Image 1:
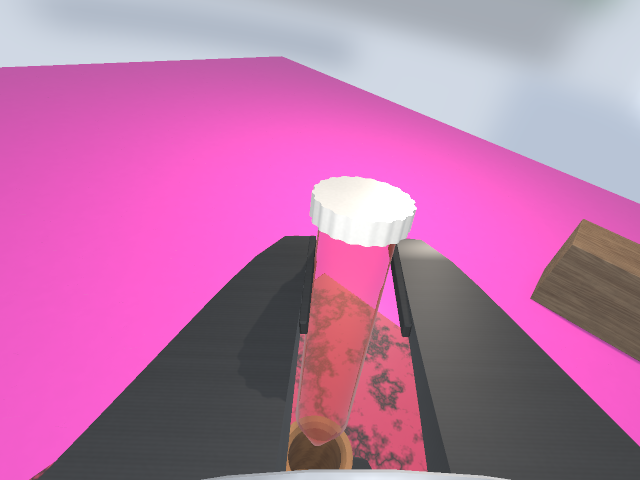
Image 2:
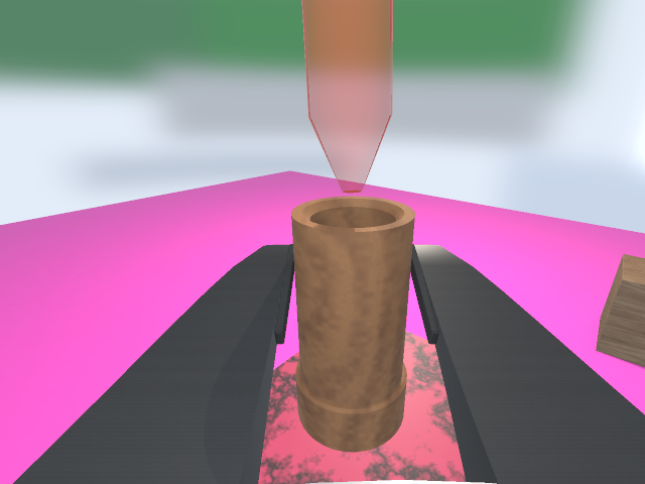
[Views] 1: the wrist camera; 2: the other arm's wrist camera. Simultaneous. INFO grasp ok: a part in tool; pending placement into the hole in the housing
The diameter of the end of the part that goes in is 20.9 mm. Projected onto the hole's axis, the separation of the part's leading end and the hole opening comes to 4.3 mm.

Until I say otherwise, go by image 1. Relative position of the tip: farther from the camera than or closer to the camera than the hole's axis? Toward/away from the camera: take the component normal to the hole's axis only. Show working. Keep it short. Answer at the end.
Image 1: tip at [317, 439], hole at [315, 453]
Image 2: tip at [352, 191], hole at [352, 211]
Let g be the gap along the axis, d the offset away from image 1's camera, and s the offset to the right in image 1
s ≈ -1.0 mm
In image 1 it looks 5.0 mm out along the axis: 0.37 g + 0.93 d + 0.01 s = 5.0
In image 2 it looks 5.2 mm out along the axis: 0.96 g + 0.28 d - 0.06 s = 5.2
Solving: g = 4.3 mm, d = 3.7 mm
Answer: farther
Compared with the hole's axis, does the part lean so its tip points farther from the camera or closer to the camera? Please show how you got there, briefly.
If it were straight, the part would be seen about 23° from end-on
It's seen about 29° from end-on
Its back end leans 29 - 23 = 6° farther from the camera, so its tip points closer to the camera
Answer: closer
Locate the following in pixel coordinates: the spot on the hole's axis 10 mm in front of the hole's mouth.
[318, 443]
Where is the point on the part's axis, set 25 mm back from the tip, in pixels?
[324, 404]
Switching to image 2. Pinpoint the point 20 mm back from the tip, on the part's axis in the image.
[350, 111]
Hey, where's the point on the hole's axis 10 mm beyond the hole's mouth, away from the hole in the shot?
[353, 172]
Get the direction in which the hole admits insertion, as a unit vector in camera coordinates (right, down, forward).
[0.01, 0.92, 0.38]
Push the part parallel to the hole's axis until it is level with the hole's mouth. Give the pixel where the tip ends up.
[351, 207]
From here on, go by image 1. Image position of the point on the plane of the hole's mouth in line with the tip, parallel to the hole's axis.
[315, 444]
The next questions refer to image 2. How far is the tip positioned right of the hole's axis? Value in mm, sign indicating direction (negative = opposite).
-0.2
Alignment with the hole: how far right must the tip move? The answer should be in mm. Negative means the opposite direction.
0.2
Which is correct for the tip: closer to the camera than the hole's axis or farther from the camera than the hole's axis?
farther
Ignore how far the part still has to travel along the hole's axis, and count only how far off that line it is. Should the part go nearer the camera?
Yes
